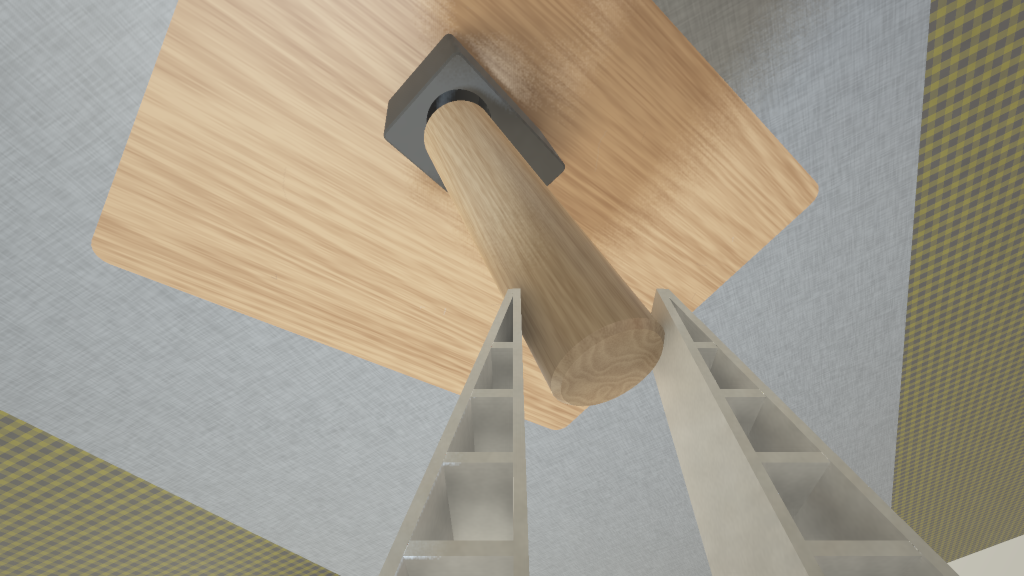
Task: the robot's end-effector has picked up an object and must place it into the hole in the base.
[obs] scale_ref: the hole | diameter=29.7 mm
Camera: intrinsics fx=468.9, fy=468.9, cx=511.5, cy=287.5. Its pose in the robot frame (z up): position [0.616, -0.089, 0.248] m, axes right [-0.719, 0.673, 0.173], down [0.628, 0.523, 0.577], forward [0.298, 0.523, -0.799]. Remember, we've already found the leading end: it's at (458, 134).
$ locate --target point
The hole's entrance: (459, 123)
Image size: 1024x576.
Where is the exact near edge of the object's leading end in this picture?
(450, 104)
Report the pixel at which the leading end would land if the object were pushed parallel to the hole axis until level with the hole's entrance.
(450, 106)
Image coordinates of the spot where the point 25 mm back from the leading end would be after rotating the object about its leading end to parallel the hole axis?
(464, 158)
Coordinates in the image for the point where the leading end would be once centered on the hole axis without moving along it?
(467, 153)
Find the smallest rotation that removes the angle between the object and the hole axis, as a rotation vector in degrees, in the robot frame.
[12, 3, 0]
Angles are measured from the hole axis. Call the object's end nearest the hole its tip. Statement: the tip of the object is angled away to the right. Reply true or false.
false
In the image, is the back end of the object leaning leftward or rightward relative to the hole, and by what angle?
Rightward, 9°
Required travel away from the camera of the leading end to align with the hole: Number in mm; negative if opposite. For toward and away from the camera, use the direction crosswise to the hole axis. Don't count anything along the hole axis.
8
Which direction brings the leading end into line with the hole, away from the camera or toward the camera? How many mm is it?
8 mm away
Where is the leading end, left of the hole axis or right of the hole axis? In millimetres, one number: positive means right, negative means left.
-2
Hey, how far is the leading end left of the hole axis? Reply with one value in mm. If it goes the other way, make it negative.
2
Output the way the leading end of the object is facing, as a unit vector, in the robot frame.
[0.06, -0.21, -0.98]
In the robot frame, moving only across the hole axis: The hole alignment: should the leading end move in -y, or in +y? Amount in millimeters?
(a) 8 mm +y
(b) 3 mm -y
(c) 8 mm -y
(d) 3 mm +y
a
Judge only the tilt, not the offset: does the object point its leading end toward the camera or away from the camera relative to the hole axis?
toward
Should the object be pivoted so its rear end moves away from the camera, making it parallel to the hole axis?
no
